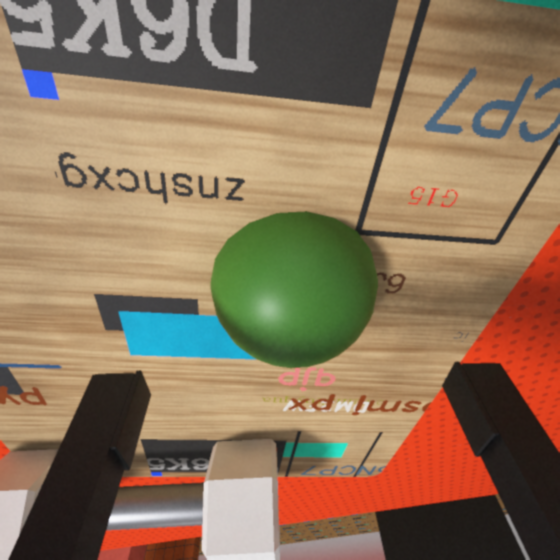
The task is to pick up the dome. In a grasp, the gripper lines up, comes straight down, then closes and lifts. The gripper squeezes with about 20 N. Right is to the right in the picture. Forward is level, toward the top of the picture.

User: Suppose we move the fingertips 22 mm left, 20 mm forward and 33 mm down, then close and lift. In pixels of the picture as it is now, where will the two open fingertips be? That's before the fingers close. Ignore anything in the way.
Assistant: (94, 269) and (367, 265)

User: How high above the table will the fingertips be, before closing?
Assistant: 15 mm

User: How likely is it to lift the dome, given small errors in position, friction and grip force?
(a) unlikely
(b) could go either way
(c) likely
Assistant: a

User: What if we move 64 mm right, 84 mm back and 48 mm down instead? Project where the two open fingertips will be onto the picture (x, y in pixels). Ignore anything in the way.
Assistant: (313, 389) and (474, 385)

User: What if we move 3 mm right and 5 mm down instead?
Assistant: (159, 368) and (449, 360)
